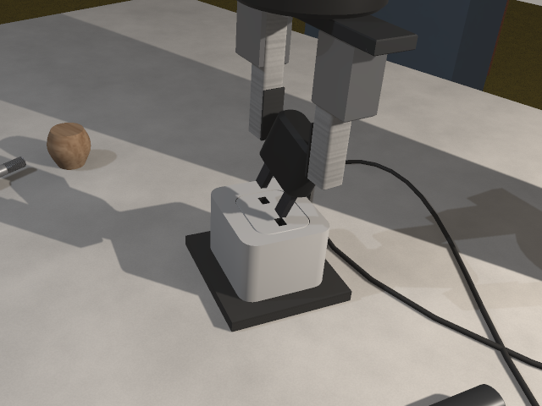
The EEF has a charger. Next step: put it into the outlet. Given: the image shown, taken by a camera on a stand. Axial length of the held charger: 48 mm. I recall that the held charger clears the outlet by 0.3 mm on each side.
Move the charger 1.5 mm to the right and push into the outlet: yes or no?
No. Tilt the charger's top 19° to the left and 7° away from the viewer, pivoting on its tip. Twist it 8° clockwise, as seen from its top. Then make that move, and slide it straight in.
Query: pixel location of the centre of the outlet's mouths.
(272, 210)
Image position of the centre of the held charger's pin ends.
(270, 199)
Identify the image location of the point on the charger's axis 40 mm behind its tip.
(300, 142)
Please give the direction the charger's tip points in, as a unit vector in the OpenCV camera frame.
[-0.38, 0.70, 0.61]
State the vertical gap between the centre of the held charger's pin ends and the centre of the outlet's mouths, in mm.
7.2 mm
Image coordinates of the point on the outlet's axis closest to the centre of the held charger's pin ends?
(272, 199)
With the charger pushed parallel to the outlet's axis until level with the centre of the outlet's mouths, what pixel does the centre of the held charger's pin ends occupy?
(269, 210)
